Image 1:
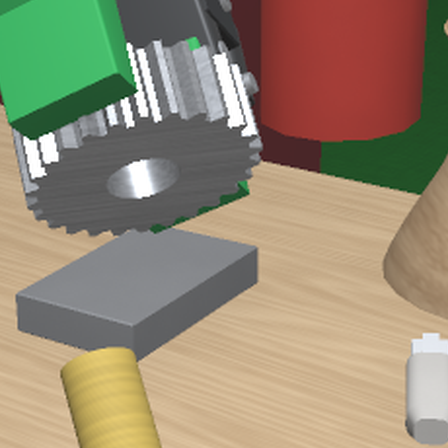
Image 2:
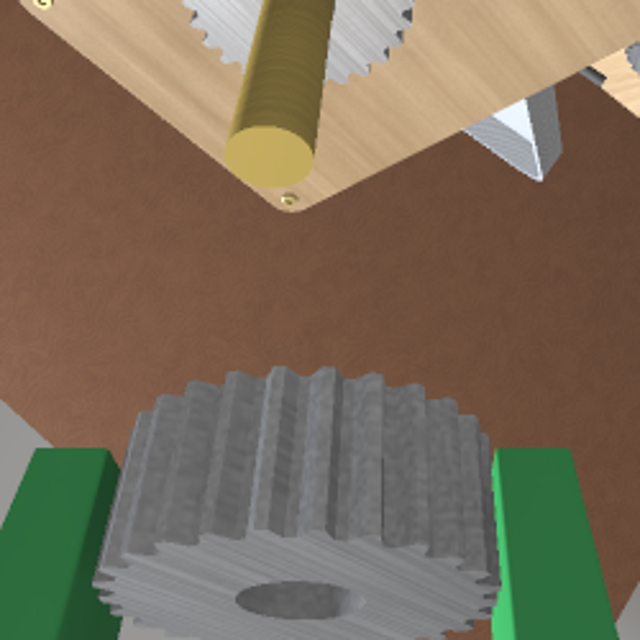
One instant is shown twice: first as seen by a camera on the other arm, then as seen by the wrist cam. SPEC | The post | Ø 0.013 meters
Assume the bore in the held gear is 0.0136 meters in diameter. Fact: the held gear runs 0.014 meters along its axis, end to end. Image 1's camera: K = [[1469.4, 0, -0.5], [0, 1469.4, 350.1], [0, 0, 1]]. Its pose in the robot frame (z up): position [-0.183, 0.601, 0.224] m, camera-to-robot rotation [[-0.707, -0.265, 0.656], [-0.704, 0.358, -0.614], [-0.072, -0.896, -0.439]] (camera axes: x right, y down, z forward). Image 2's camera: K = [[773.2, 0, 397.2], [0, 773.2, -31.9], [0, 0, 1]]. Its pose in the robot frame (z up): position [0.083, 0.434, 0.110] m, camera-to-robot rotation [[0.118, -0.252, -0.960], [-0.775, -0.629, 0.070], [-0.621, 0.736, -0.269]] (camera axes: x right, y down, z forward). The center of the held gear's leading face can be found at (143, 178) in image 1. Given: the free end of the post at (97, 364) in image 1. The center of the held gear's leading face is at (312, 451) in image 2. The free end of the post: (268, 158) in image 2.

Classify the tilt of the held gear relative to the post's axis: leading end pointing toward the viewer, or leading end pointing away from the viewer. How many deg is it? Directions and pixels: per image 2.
Toward, 3.0°
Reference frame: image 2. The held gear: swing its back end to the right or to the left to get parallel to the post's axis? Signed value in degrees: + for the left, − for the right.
1.1
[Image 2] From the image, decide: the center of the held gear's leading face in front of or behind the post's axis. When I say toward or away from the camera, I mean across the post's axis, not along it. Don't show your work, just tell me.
Behind
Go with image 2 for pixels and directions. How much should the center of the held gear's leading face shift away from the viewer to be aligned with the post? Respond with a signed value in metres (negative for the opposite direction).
-0.0130
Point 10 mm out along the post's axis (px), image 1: (82, 312)
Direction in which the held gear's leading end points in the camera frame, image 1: [0.17, 0.91, -0.38]
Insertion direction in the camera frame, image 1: [0.22, 0.89, -0.39]
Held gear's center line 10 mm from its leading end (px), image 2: (304, 552)
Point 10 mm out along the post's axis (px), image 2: (257, 215)
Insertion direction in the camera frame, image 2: [0.01, -0.56, 0.83]
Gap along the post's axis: 0.0329 m
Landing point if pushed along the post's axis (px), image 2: (333, 223)
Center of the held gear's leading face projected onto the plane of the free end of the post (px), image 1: (195, 344)
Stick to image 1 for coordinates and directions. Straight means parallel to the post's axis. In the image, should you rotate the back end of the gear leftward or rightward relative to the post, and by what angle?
Leftward, 3.1°
